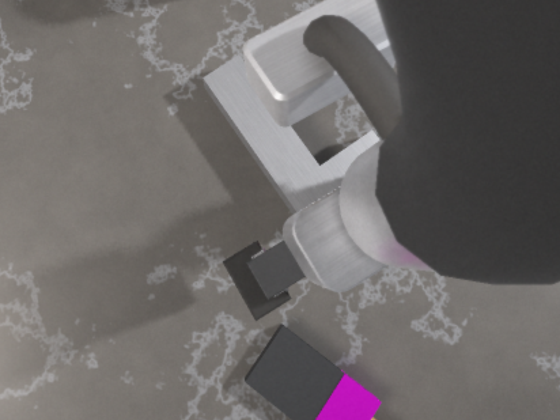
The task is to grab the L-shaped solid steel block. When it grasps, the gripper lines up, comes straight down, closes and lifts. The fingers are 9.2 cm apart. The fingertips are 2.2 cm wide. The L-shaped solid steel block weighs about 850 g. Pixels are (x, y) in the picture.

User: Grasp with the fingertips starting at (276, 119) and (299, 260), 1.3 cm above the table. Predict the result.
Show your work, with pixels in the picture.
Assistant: Way in: a finger hits the L-shaped solid steel block at (261, 115).
Answer: A finger hits the L-shaped solid steel block on the way in.
